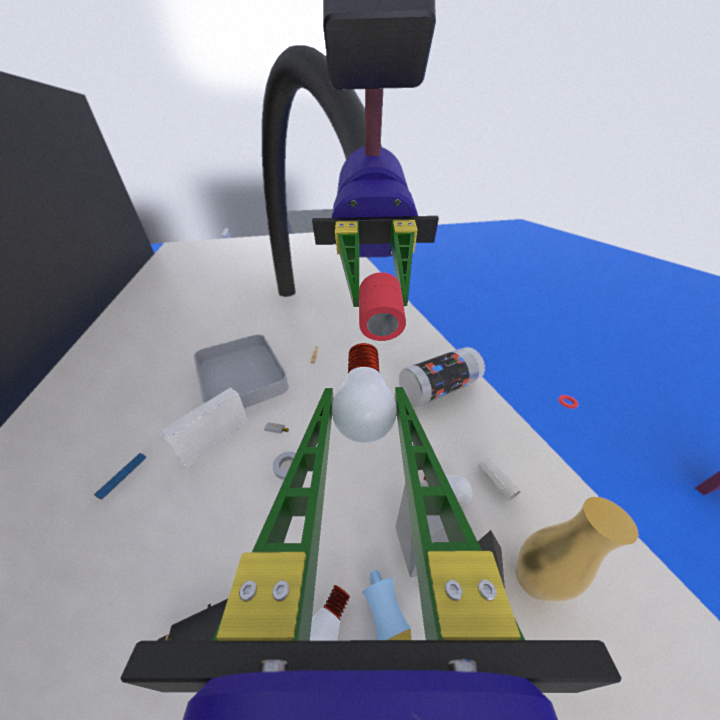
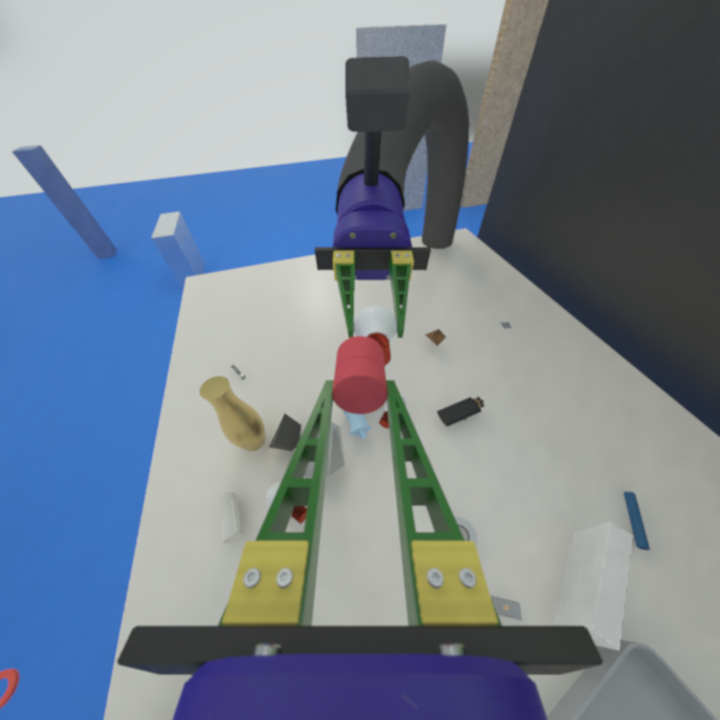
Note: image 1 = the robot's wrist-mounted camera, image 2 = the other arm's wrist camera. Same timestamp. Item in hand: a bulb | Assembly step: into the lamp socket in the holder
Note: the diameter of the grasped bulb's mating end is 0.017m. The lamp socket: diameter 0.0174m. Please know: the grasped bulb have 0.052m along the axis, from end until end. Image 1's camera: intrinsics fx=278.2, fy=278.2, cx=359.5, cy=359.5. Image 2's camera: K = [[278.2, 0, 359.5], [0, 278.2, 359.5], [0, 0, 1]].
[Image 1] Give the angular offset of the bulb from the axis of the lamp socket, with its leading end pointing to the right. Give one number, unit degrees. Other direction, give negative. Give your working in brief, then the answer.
Leading end at [363, 352]
50 mm back along its center line: [364, 437]
If it were straight, that would be at [364, 437]
The difference has a component of 0.0 px to the left
At about 2.25 px/mm, that's 0.0 / 2.25 = 0.0 mm
Its tail end leans asin(0.0 / 50) = 0° that way
Final answer: 0

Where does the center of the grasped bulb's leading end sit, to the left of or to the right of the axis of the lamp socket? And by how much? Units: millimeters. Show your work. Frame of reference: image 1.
Leading end at [363, 352], lamp socket at [382, 324]
Gap along the axis ≈ 11.2 mm
Pushed straight in, it lands at [363, 337]
Its miss has a component of 20.0 px to the left
Scale that way ≈ 1.75 px/mm
Offset = 20.0 / 1.75 = 11.4 mm
Final answer: left, 11.4 mm

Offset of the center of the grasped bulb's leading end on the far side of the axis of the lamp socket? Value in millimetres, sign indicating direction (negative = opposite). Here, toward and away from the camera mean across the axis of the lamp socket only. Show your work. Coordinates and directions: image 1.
Image 1: leading end at [363, 352], lamp socket at [382, 324]
Image 2: leading end at [377, 358], lamp socket at [359, 355]
Let g be the gap along the axis, d the offset away from image 1's camera, and s the offset to the right in image 1
s ≈ -11.4 mm
In image 1 it looks 14.3 mm out along the axis: 0.69 g + 0.73 d + 0.04 s = 14.3
In image 2 it looks -1.5 mm out along the axis: 0.6 g - 0.8 d + 0.04 s = -1.5
Solving: g = 11.2 mm, d = 9.7 mm
Final answer: 9.7
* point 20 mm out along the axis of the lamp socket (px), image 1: [384, 351]
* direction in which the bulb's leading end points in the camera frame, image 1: [0.00, -0.77, 0.64]
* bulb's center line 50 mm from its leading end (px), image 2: [374, 318]
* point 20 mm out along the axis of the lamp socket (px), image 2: [359, 336]
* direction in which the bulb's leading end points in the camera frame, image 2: [0.00, 0.61, -0.79]
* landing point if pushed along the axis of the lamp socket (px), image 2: [378, 369]

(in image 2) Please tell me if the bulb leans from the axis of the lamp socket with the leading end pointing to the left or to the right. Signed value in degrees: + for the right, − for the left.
0
